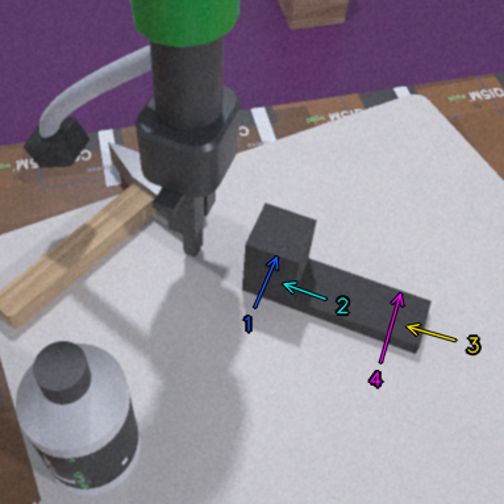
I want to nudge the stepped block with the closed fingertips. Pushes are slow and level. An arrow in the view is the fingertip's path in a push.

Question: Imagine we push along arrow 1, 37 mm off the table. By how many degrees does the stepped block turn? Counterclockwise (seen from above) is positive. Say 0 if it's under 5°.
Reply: -17
